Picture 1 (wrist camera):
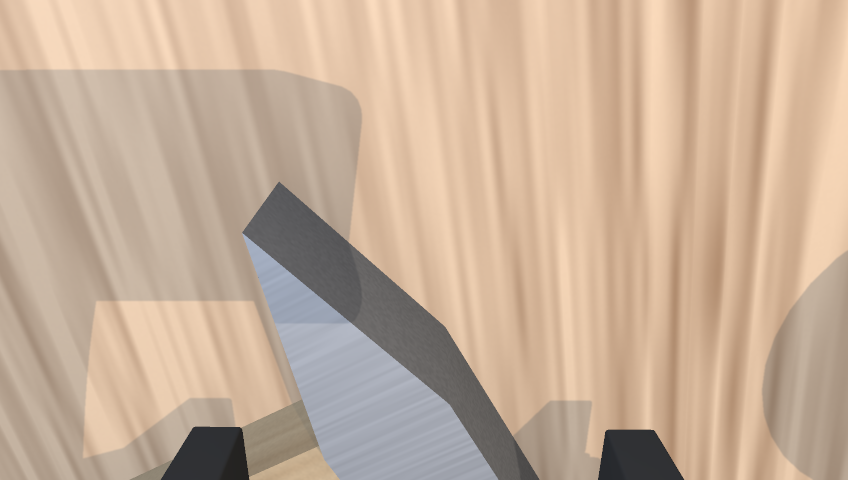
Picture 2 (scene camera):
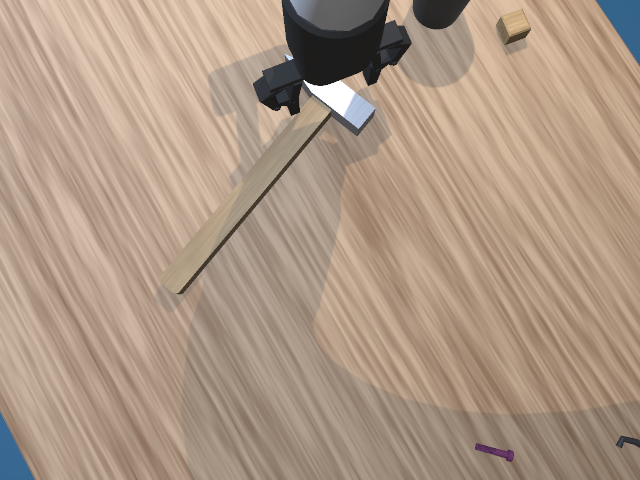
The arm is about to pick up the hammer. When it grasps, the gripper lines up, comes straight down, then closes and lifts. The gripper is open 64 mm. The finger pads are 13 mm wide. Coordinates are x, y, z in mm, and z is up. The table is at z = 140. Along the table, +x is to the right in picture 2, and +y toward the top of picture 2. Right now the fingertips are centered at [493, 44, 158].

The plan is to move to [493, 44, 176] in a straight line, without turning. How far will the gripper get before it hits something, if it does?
All the way
